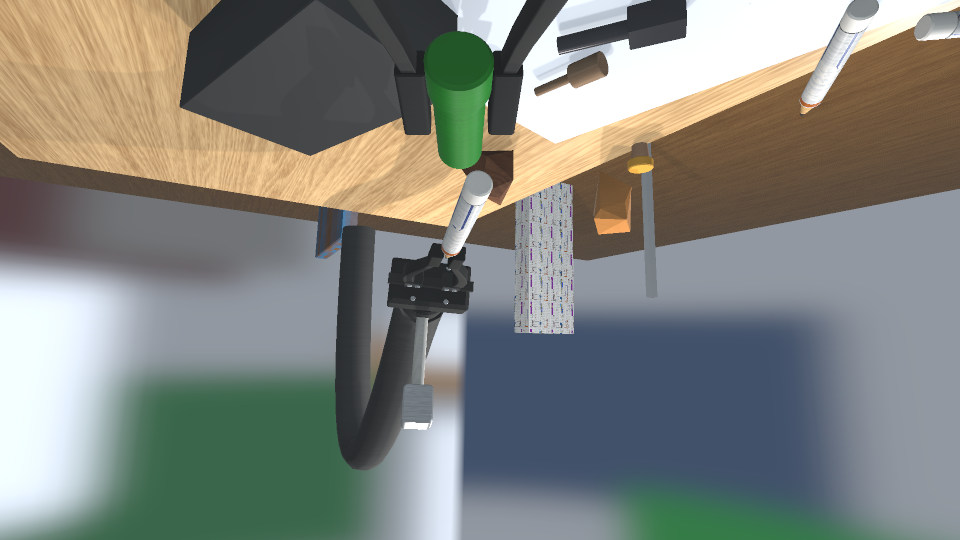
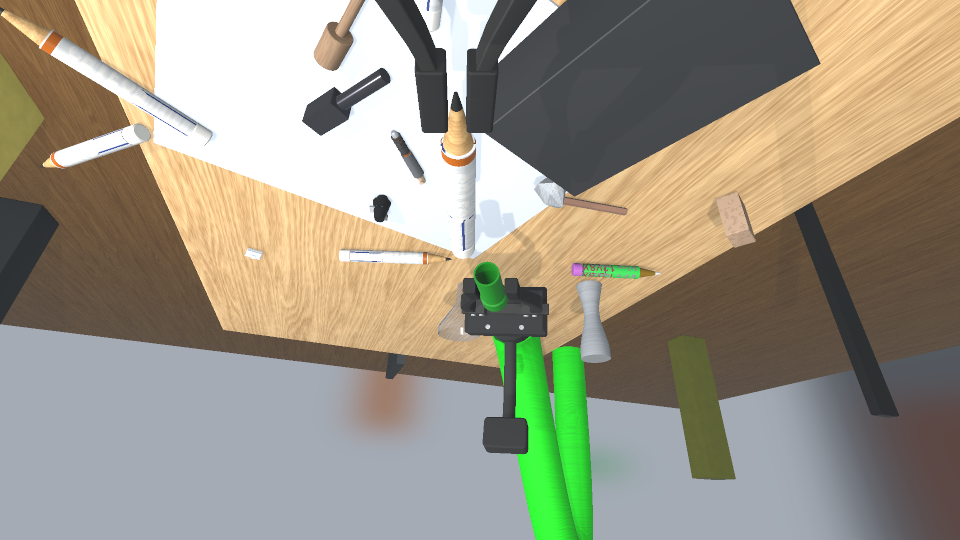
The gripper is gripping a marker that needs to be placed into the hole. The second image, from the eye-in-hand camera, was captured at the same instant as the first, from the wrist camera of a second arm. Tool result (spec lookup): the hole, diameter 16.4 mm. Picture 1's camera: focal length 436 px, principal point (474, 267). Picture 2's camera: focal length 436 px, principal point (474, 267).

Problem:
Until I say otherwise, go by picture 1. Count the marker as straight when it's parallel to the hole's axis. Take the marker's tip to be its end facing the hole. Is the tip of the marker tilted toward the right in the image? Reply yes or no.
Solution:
yes
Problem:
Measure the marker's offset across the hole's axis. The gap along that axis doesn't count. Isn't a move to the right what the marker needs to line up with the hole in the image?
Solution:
No
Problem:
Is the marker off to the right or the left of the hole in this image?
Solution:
The right
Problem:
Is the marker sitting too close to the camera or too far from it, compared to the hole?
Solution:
Too far
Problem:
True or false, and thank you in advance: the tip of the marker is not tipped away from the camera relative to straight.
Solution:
False
